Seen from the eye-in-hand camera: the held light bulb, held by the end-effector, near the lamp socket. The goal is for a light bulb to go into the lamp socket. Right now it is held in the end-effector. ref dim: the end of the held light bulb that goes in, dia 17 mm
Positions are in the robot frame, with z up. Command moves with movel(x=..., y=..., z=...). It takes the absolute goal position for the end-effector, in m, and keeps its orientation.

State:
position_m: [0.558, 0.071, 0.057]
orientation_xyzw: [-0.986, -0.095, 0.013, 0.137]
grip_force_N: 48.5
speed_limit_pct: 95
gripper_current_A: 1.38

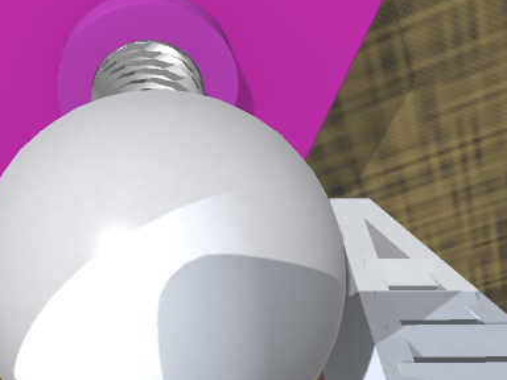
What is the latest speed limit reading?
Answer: 95%
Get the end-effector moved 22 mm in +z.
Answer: movel(x=0.558, y=0.071, z=0.079)
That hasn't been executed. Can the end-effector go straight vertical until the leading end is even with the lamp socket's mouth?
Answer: movel(x=0.558, y=0.071, z=0.057)
